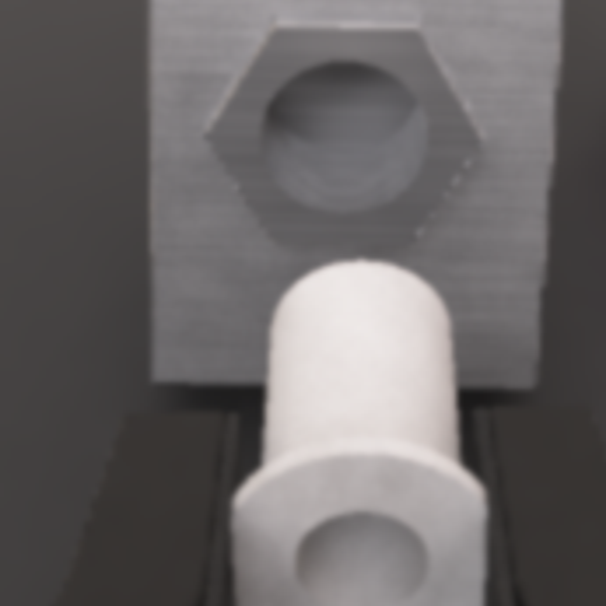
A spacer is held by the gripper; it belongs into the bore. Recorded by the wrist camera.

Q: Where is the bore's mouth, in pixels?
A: (344, 138)

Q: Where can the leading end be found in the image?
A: (361, 334)

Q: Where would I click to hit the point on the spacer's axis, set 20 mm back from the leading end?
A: (361, 469)

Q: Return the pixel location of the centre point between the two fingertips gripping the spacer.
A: (358, 468)

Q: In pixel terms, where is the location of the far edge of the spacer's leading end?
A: (361, 405)

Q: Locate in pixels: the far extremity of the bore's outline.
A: (344, 212)

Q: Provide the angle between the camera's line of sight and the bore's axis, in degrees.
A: 26°

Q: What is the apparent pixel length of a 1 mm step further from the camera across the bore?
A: 7.2

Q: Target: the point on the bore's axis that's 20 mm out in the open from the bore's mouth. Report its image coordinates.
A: (343, 214)

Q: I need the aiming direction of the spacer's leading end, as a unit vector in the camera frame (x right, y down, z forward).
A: [-0.01, -0.44, 0.90]

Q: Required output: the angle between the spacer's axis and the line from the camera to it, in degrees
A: 38°

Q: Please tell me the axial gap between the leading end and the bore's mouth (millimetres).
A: 41.3 mm

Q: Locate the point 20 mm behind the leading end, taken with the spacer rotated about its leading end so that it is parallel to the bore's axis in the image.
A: (362, 450)

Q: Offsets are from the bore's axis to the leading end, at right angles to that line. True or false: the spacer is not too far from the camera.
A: False

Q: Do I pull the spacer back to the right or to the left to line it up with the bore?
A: left

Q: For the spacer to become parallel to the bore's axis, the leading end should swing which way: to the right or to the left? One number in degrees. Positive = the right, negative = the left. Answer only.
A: 0

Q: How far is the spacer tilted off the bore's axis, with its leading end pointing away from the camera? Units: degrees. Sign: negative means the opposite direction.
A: -7
